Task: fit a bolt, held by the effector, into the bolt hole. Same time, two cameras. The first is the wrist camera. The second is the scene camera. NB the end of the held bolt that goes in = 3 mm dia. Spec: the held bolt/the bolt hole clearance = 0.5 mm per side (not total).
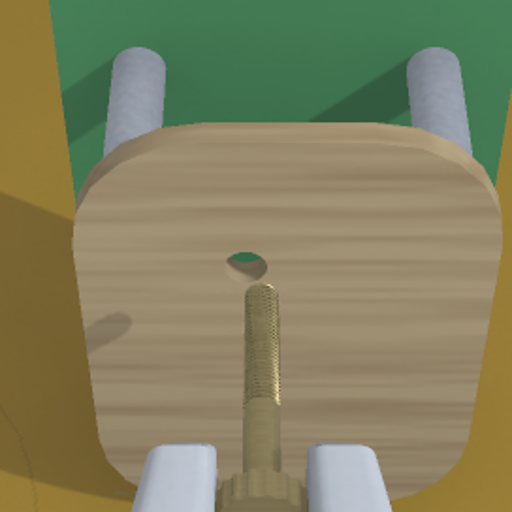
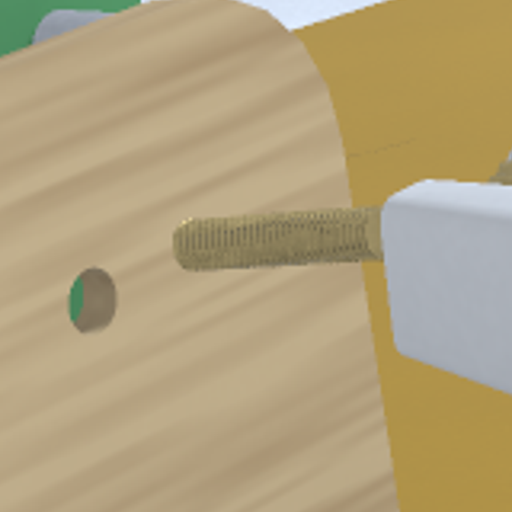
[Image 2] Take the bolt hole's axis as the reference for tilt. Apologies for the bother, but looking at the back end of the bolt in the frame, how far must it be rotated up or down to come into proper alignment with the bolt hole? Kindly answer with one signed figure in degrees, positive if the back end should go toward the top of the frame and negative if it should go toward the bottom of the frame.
-7°

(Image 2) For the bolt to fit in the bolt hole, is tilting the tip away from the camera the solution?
No
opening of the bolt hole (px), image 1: (245, 267)
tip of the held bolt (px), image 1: (261, 295)
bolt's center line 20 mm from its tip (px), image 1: (261, 459)
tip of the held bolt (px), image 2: (189, 245)
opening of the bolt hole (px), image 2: (92, 301)
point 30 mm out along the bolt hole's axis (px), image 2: (508, 353)
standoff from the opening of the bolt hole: 6.9 mm
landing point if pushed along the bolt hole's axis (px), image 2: (100, 235)
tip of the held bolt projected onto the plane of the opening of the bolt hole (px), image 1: (261, 239)

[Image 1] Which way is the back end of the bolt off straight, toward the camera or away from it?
Toward the camera, by 8°.

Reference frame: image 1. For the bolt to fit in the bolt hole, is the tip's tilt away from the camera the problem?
Yes
